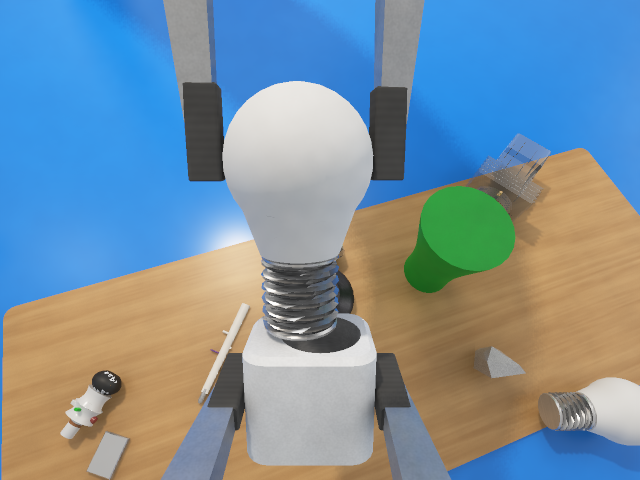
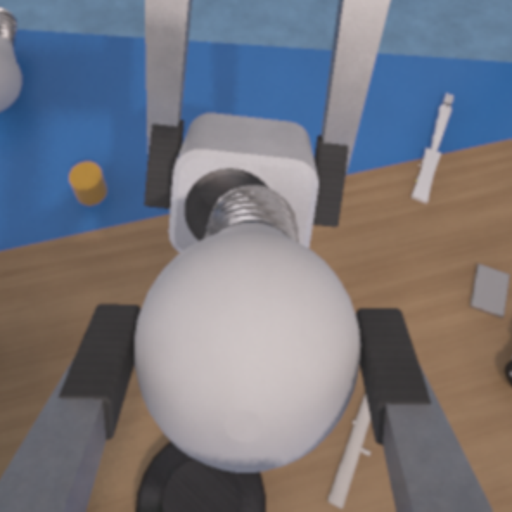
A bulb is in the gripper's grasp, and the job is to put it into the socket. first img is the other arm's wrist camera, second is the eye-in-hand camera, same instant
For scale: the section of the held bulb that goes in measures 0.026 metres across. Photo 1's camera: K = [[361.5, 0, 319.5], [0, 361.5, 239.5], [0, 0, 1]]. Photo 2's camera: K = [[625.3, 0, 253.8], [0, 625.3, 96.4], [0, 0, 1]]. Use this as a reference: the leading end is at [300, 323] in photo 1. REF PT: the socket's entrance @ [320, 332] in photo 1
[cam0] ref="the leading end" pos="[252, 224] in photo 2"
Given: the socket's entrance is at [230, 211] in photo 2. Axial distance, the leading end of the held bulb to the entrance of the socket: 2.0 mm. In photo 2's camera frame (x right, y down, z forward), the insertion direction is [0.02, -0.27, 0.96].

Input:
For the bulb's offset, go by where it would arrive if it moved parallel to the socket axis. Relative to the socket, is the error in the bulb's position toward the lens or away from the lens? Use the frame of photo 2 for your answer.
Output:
Away from the lens
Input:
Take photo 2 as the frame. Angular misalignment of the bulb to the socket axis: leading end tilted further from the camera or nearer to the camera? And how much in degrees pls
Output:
2° further
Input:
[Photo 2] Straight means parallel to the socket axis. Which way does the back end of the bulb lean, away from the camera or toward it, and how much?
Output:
Toward the camera, 2 degrees.
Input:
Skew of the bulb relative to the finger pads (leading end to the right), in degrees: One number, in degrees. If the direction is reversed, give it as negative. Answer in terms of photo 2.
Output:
0
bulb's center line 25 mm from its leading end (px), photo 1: [299, 254]
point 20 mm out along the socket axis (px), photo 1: [320, 276]
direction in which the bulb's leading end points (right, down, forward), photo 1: [0.00, 0.97, 0.24]
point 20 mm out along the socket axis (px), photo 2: [226, 245]
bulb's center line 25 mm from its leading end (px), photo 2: [250, 268]
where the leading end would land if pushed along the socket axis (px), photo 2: [252, 221]
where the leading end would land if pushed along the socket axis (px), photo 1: [300, 329]
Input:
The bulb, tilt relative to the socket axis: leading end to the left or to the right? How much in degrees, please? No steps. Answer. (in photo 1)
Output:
0°
